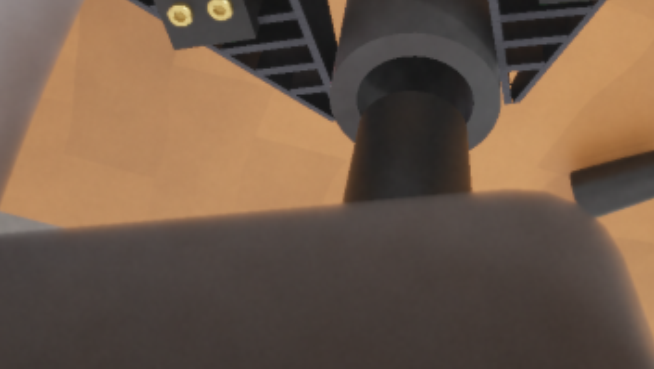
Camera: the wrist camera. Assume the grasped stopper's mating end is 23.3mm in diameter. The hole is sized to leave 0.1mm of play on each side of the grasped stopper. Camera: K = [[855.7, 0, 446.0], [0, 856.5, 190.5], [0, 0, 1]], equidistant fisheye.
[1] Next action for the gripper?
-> It's lined up and straight, so slide it straight in.
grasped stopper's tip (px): (412,133)
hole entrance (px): (415,102)
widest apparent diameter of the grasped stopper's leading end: 109 px
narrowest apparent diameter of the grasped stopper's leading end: 80 px
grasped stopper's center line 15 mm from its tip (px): (409,189)
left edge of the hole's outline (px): (356,99)
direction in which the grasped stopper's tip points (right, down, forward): [0.02, -0.72, 0.69]
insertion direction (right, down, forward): [0.02, -0.72, 0.69]
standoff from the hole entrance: 9 mm
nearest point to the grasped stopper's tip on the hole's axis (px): (413,133)
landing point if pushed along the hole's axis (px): (414,102)
